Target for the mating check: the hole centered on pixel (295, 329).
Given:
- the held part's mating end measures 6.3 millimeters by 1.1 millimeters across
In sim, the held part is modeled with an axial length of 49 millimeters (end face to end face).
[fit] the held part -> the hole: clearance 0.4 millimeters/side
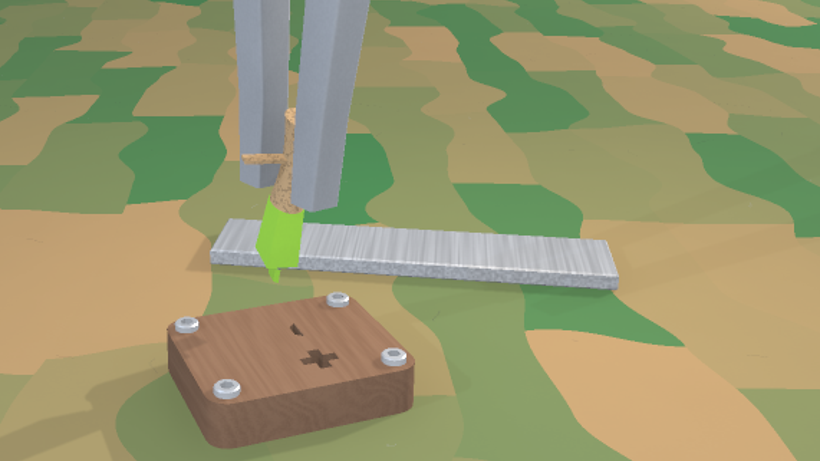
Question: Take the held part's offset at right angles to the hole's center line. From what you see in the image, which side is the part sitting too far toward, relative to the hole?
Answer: The left

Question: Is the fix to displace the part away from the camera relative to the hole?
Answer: No

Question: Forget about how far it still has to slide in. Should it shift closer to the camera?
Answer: Yes

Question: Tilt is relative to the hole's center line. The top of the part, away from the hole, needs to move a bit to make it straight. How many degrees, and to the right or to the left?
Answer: 9° to the left

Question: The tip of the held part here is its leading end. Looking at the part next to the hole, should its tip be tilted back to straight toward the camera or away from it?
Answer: Its tip should be tilted back toward the camera.
